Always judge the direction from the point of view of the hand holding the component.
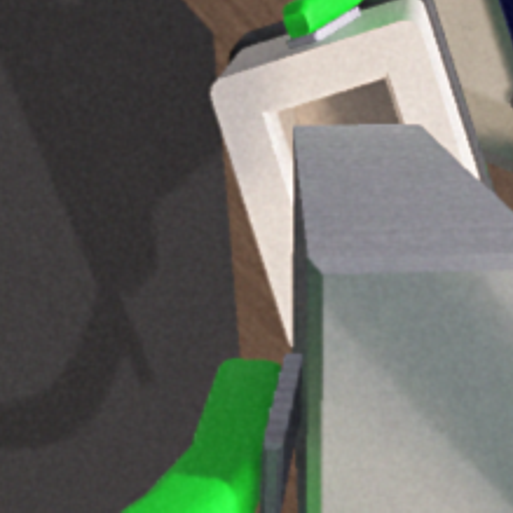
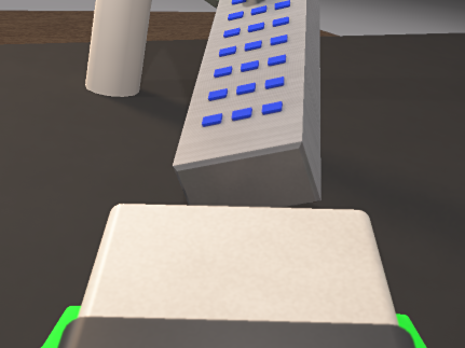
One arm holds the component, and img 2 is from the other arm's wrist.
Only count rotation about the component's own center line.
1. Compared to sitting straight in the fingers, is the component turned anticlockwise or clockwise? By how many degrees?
3° anticlockwise
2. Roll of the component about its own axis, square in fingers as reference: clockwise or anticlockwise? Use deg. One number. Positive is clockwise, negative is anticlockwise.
-3
